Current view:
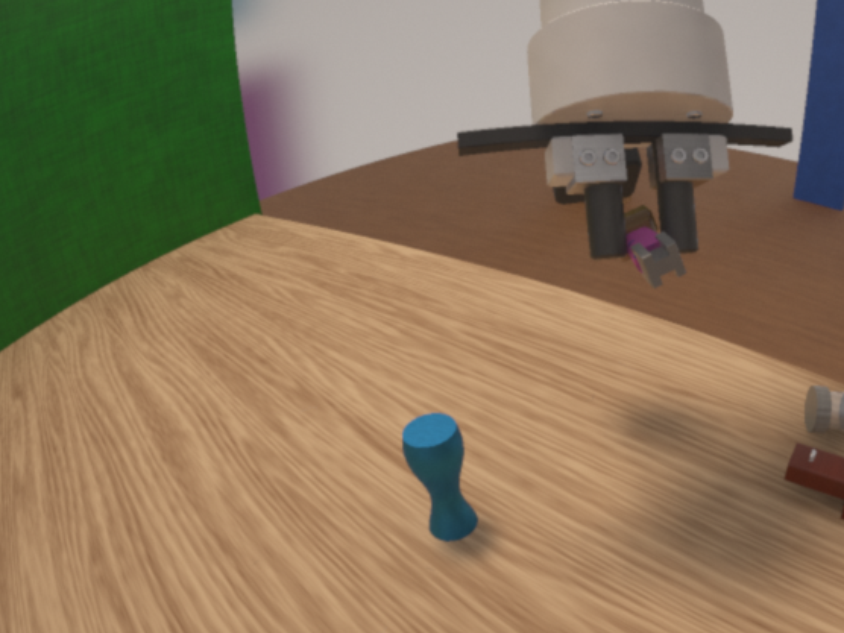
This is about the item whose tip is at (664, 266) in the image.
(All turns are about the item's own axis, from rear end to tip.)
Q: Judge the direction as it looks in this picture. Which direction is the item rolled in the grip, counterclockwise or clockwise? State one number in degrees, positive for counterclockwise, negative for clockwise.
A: +23

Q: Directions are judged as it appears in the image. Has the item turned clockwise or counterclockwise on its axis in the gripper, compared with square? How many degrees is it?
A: 23° counterclockwise

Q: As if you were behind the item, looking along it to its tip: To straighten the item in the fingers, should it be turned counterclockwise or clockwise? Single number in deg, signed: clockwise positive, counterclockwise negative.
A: -23

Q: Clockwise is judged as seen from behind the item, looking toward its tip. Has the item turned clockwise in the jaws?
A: Yes
